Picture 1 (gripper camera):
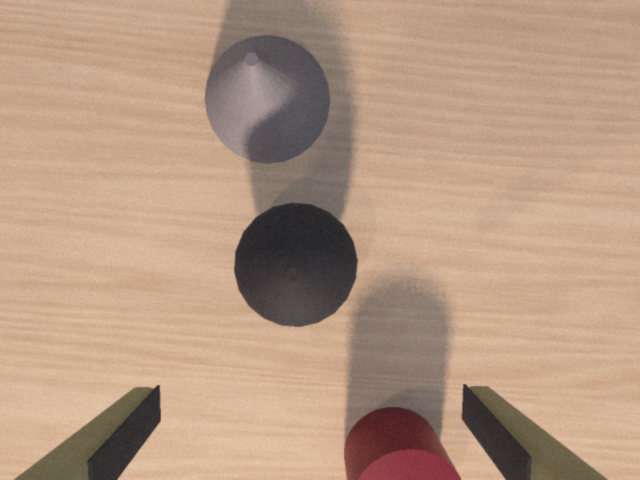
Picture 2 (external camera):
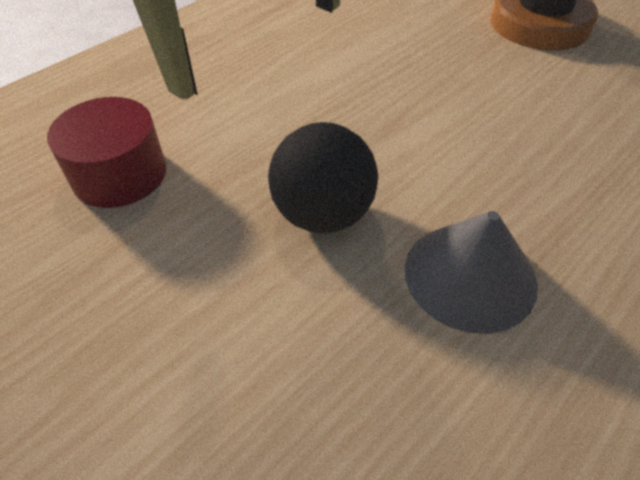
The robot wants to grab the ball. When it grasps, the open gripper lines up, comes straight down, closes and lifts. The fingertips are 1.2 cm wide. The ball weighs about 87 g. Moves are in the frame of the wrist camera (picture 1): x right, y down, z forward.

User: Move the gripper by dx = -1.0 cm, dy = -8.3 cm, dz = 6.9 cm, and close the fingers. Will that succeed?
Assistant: No

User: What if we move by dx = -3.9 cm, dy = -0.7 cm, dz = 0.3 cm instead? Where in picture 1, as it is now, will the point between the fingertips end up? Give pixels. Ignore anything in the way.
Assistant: (190, 375)

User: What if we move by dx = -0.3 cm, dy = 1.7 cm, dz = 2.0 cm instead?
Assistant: (306, 421)
